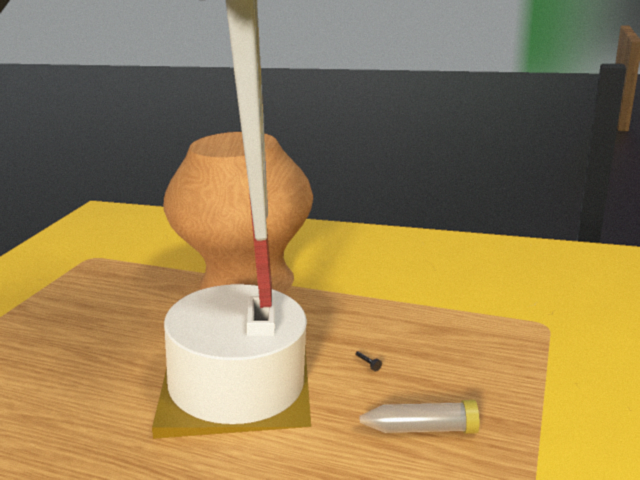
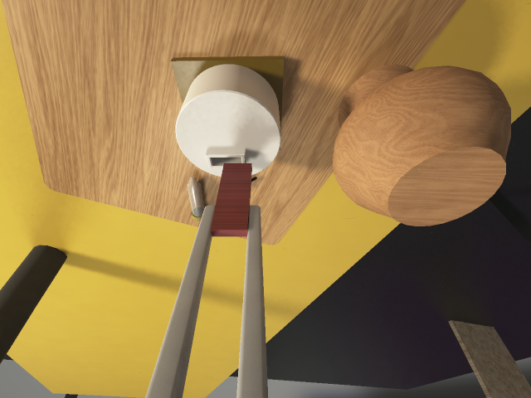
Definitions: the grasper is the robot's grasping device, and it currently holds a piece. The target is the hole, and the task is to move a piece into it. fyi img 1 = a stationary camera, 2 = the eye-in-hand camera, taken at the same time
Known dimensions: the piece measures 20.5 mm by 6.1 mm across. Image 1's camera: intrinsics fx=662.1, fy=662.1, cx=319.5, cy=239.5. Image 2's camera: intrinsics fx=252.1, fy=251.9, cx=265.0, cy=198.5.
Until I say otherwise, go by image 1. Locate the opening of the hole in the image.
[261, 308]

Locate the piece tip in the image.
[266, 297]

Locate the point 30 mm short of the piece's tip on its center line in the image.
[261, 247]

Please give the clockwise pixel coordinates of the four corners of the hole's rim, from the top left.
[254, 298], [269, 298], [268, 320], [252, 320]

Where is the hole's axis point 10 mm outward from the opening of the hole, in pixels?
[261, 292]

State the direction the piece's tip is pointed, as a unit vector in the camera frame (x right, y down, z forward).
[0.04, 0.90, 0.43]

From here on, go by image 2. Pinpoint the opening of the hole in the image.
[226, 162]

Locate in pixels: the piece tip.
[238, 166]

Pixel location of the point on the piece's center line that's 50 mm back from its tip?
[231, 216]

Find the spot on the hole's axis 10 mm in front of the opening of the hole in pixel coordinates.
[225, 171]

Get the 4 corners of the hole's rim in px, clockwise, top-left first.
[210, 158], [241, 157], [242, 166], [212, 166]

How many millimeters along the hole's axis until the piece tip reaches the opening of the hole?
1.8 mm

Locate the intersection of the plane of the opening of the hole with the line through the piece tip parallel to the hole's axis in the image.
[238, 164]

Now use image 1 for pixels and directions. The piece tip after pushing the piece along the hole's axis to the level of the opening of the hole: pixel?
[266, 300]

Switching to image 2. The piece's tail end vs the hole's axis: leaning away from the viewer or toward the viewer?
toward

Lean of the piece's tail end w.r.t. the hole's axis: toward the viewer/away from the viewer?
toward

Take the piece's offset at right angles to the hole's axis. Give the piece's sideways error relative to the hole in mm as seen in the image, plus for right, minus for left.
+8.9 mm

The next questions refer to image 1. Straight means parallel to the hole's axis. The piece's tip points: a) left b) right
b
